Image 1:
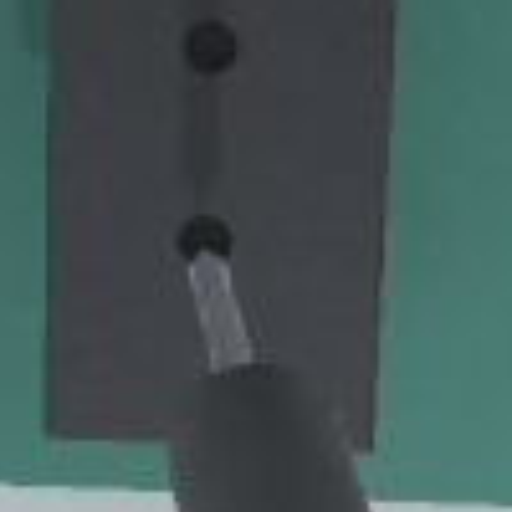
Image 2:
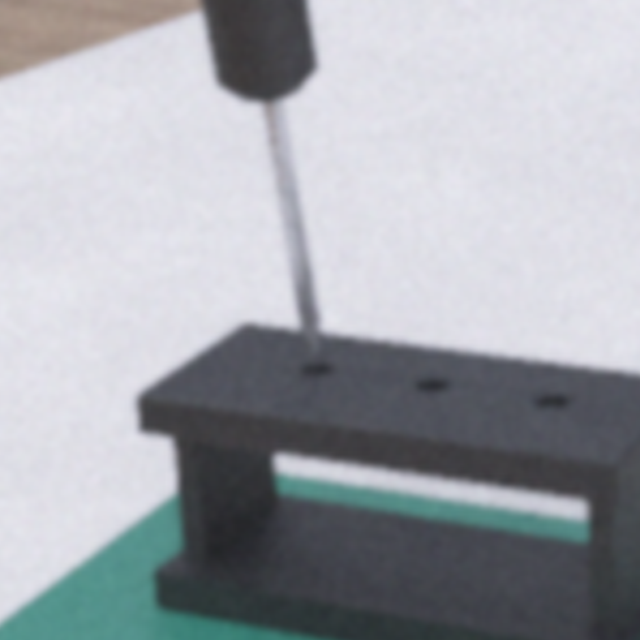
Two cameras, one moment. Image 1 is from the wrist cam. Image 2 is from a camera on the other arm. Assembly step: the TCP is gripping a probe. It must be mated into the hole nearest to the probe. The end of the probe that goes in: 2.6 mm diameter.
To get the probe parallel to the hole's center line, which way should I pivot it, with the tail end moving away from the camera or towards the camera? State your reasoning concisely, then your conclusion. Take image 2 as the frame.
If it were straight, the probe would be seen about 69° from end-on
It's seen about 63° from end-on
Its tail end leans 69 - 63 = 6° towards the camera, so its tip points away from the camera
Answer: away
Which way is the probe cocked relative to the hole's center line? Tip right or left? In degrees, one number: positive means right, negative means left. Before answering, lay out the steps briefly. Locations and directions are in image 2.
Tip at [315, 351]
30 mm back along its center line: [271, 99]
If it were straight, that would be at [296, 87]
The difference has a component of 26.1 px left
At about 9.48 px/mm, that's 26.1 / 9.48 = 2.8 mm
Its tail end leans asin(2.8 / 30) = 5° that way, so its tip points right
Answer: 5
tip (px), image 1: [202, 251]
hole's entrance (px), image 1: [204, 241]
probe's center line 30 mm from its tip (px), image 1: [249, 425]
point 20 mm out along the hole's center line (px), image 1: [192, 342]
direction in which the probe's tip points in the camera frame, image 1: [-0.14, -0.42, 0.90]
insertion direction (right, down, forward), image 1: [0.00, -0.39, 0.92]
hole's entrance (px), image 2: [316, 369]
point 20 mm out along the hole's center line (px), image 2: [304, 197]
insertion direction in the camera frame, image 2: [0.05, 0.92, 0.40]
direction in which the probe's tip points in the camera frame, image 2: [0.14, 0.86, 0.49]
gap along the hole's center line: 2.2 mm
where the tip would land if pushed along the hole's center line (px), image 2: [316, 369]
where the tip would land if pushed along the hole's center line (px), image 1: [204, 241]
